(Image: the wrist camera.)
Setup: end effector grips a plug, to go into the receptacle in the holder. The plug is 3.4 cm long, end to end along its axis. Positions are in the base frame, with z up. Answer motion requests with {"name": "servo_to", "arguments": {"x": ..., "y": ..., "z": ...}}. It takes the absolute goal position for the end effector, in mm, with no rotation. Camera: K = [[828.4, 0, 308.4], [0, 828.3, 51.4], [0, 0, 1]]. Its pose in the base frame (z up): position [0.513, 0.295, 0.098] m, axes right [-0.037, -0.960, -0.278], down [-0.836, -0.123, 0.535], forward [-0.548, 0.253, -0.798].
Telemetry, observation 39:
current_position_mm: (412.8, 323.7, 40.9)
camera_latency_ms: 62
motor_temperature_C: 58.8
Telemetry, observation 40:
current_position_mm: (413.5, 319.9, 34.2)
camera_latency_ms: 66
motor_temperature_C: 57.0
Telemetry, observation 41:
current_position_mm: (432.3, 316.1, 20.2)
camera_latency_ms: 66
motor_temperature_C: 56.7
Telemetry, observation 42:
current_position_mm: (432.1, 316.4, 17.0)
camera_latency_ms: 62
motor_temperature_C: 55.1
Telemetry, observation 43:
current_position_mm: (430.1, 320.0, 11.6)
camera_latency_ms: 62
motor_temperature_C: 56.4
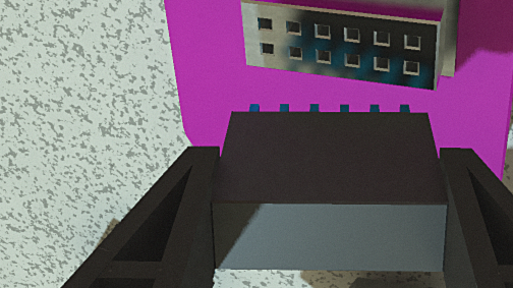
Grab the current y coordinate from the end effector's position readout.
320.0 mm
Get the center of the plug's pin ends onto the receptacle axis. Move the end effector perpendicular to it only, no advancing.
{"name": "servo_to", "arguments": {"x": 442.0, "y": 319.8, "z": 11.6}}
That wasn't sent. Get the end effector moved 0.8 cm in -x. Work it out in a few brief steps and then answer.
Now at (430.1, 320.0, 11.6)
Move by (-8.0, 0.0, 0.0)
x: 430.1 - 8.0 = 422.1
y: 320.0 + 0.0 = 320.0
z: 11.6 + 0.0 = 11.6
Answer: {"name": "servo_to", "arguments": {"x": 422.1, "y": 320.0, "z": 11.6}}
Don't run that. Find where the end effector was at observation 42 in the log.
(432.1, 316.4, 17.0)
